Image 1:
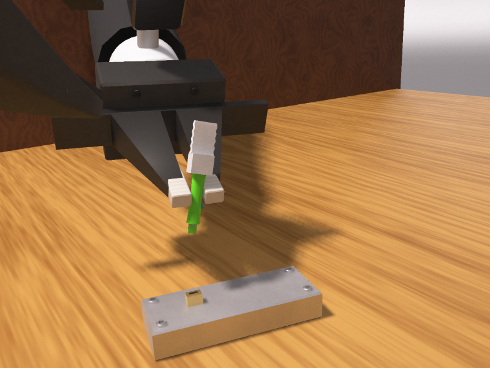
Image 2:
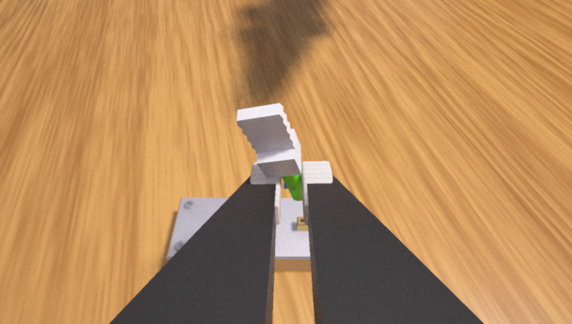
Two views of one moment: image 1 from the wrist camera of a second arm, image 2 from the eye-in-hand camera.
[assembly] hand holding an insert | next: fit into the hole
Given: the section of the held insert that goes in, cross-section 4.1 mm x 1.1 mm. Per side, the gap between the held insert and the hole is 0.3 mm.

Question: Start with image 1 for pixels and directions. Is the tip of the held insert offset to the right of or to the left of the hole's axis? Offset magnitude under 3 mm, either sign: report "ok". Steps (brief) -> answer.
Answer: Tip at (191, 233), hole at (193, 292)
Gap along the axis ≈ 28.6 mm
Pushed straight in, it lands at (196, 284)
Its miss has a component of 3.4 px to the right
Scale that way ≈ 2.02 px/mm
Offset = 3.4 / 2.02 = 1.7 mm
Answer: ok
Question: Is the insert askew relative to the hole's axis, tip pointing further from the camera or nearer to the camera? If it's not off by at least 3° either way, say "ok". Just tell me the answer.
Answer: Nearer
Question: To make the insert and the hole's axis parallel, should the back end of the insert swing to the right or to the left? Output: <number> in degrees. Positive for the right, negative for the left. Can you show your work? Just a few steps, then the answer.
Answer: Tip at (191, 233)
50 mm back along its center line: (204, 131)
If it were straight, that would be at (183, 132)
The difference has a component of 22.0 px to the right
At about 2.13 px/mm, that's 22.0 / 2.13 = 10.3 mm
Its back end leans asin(10.3 / 50) = 12° that way, so its tip points to the left
Answer: -12
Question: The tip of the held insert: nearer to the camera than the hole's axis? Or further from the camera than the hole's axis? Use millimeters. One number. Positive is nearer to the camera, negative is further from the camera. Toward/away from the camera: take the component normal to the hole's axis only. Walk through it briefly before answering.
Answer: Image 1: tip at (191, 233), hole at (193, 292)
Image 2: tip at (302, 198), hole at (305, 220)
Let g be the gap along the axis, d the offset away from image 1's camera, and s the offset to the right in image 1
s ≈ 1.7 mm
In image 1 it looks 28.5 mm out along the axis: 0.87 g + 0.5 d = 28.5
In image 2 it looks 8.2 mm out along the axis: 0.51 g - 0.86 d + 0.05 s = 8.2
Solving: g = 28.5 mm, d = 7.5 mm
Answer: -7.5
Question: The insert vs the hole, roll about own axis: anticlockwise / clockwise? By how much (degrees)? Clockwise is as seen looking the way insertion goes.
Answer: Hard to tell from this view: somewhere between 20° clockwise and 11° anticlockwise. I'd look again from closer, or from another side.
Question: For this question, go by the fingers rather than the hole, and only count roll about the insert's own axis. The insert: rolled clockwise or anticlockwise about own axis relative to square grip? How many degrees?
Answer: Unclear from this view: probably between 24° clockwise and 7° anticlockwise. A closer look or another angle would help.
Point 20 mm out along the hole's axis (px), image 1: (190, 255)
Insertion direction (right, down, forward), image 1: [0.05, 0.95, 0.31]
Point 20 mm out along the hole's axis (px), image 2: (308, 195)
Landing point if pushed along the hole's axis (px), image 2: (299, 234)
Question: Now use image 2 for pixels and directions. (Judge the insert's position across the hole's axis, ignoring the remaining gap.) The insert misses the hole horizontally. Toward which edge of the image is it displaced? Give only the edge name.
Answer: left
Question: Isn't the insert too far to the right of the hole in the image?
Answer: No
